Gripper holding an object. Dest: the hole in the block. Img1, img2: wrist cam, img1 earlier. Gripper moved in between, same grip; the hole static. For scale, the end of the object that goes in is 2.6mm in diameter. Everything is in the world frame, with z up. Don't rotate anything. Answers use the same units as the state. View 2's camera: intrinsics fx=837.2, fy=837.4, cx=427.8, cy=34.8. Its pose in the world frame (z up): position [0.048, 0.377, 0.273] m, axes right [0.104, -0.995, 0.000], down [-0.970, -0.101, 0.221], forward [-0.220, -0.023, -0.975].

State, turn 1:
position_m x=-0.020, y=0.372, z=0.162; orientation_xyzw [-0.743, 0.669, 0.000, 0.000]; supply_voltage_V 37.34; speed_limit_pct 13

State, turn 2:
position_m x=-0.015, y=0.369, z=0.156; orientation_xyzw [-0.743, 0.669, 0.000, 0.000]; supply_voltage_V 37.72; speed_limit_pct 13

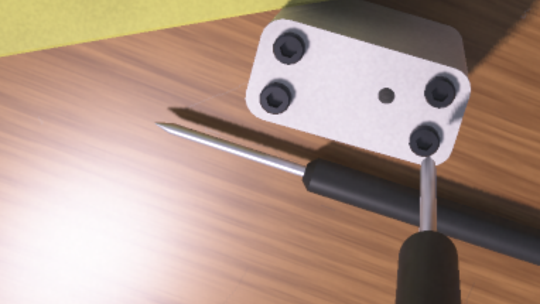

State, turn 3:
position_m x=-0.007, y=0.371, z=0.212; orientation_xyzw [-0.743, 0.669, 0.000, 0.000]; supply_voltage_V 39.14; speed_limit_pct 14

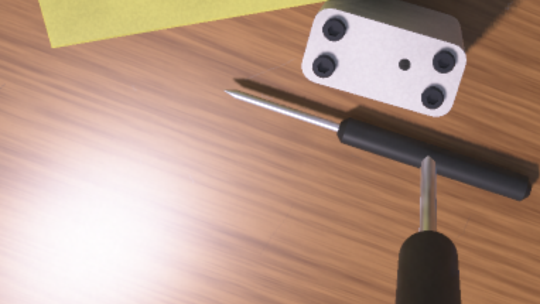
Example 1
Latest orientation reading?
[-0.743, 0.669, 0.000, 0.000]
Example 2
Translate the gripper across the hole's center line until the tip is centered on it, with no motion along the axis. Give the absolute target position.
x=-0.007, y=0.377, z=0.212
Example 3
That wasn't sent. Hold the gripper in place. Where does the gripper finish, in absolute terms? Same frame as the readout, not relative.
x=-0.007, y=0.371, z=0.212
